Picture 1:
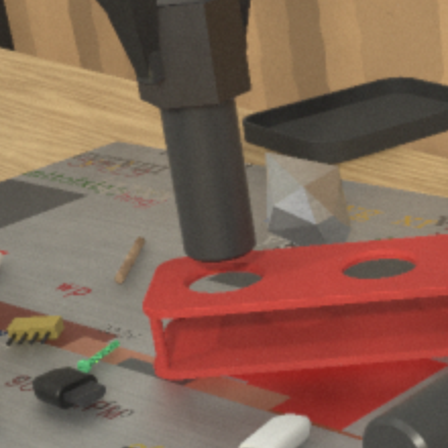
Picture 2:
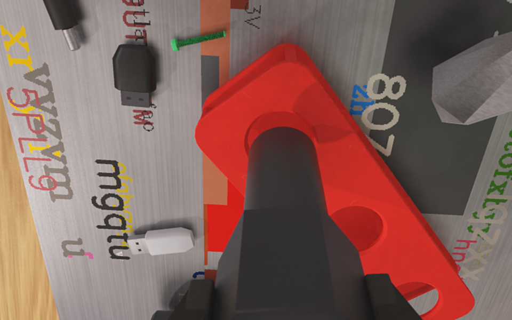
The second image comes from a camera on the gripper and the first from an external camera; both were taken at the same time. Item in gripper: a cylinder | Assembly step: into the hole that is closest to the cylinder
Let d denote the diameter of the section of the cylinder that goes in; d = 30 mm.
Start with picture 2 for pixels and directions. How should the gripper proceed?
It's lined up and straight, so guide it straight in.
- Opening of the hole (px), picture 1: [224, 277]
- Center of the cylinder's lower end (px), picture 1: [221, 251]
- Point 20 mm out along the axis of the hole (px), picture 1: [217, 231]
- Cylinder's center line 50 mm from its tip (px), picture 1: [202, 132]
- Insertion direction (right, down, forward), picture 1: [0.08, 0.88, 0.48]
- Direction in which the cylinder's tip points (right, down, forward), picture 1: [0.08, 0.88, 0.48]
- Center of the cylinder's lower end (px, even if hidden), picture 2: [282, 155]
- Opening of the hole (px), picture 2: [281, 143]
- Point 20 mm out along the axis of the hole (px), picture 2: [282, 165]
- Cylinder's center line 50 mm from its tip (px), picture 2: [285, 225]
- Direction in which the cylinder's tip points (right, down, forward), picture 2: [0.03, -0.50, 0.87]
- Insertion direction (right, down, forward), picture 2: [0.03, -0.50, 0.87]
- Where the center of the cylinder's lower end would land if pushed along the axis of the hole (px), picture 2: [281, 143]
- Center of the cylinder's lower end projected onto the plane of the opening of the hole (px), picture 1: [225, 276]
